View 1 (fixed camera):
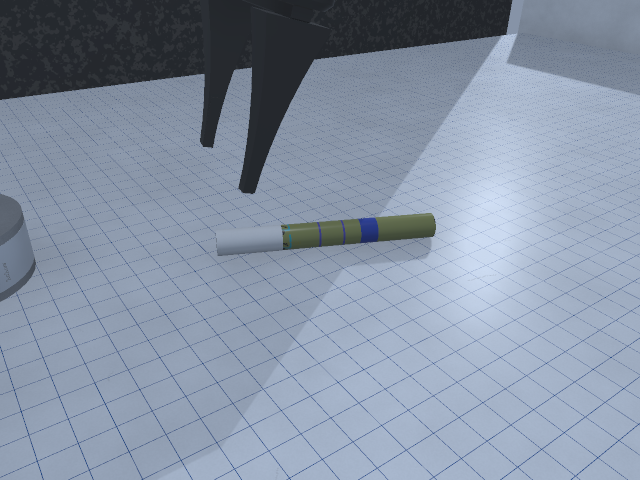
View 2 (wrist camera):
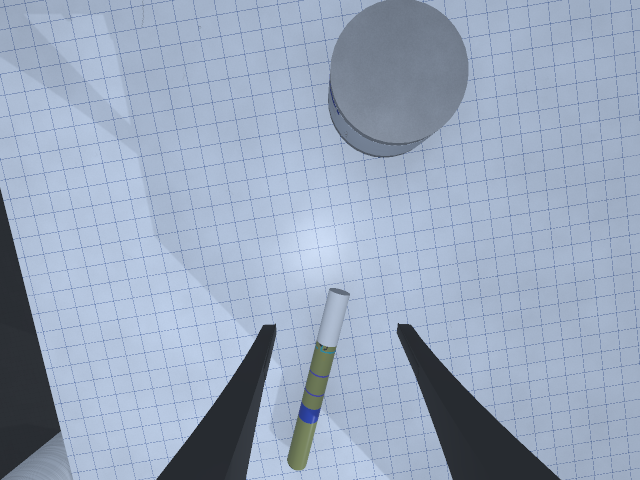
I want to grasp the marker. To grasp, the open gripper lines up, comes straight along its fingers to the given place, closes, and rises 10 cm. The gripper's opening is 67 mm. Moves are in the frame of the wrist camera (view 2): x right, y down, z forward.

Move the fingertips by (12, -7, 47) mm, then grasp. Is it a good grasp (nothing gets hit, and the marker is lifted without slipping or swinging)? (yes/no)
no

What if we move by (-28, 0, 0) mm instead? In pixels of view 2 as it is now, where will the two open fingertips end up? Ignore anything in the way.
(226, 328) and (346, 328)

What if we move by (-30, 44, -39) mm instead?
(183, 473) and (351, 472)
